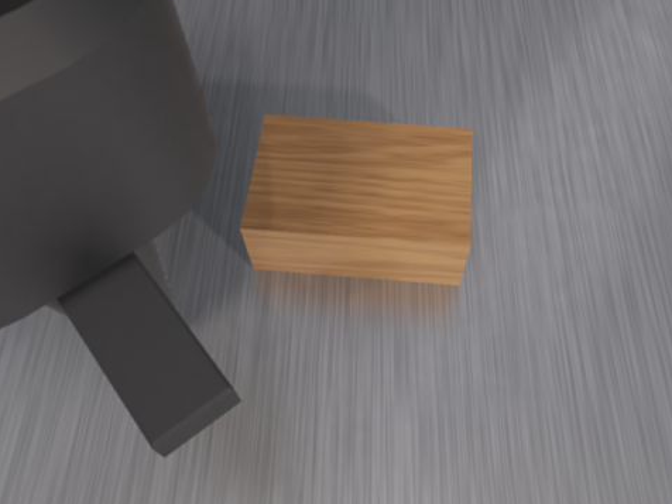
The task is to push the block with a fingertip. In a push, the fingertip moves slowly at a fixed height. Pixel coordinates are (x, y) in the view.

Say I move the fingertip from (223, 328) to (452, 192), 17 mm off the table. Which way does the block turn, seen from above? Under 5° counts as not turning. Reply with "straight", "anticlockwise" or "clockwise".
anticlockwise
